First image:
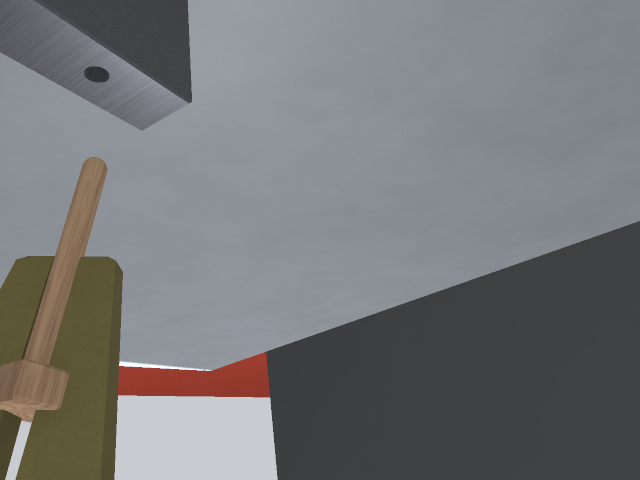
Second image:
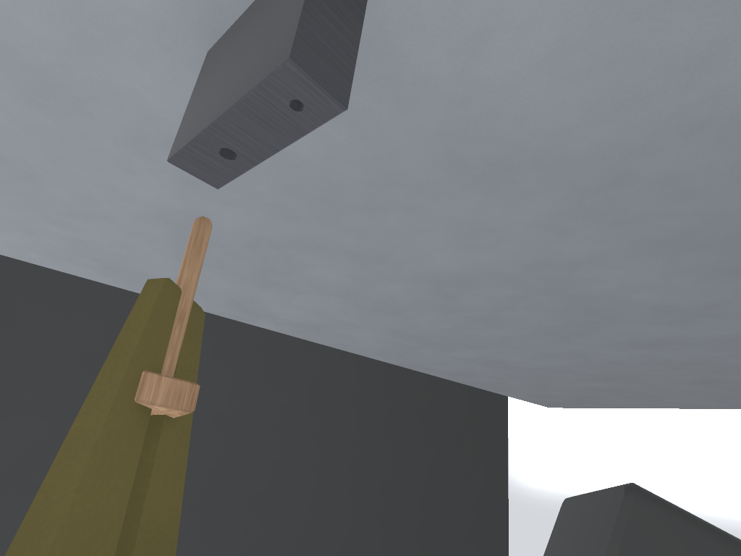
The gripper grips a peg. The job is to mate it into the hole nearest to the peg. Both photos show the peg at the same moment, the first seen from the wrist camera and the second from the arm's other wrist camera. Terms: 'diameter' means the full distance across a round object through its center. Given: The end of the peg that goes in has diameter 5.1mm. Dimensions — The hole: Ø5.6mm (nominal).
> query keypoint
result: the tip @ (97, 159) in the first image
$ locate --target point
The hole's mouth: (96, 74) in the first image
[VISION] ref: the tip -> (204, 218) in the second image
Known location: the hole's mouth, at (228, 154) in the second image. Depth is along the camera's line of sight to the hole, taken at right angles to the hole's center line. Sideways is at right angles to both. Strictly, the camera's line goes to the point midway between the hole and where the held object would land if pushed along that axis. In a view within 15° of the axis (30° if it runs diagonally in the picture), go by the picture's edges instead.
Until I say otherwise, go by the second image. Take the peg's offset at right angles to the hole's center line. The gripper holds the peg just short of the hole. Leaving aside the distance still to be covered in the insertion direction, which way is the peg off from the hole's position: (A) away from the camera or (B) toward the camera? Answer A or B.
A
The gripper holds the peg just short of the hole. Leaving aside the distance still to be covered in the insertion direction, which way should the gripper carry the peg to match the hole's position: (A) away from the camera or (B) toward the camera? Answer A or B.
B
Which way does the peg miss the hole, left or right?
left
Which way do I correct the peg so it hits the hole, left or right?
right
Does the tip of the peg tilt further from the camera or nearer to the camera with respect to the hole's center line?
further
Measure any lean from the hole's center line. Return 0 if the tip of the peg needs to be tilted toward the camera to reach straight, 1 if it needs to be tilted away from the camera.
0
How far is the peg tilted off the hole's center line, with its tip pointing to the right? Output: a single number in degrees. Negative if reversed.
-1
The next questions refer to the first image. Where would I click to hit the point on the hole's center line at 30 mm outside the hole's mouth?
(91, 186)
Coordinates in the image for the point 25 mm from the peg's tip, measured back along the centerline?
(68, 259)
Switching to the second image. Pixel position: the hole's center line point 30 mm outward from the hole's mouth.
(201, 241)
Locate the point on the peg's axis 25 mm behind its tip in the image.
(183, 295)
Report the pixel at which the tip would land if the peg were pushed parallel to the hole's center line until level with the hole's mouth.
(224, 155)
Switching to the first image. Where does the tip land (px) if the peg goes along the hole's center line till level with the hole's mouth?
(100, 78)
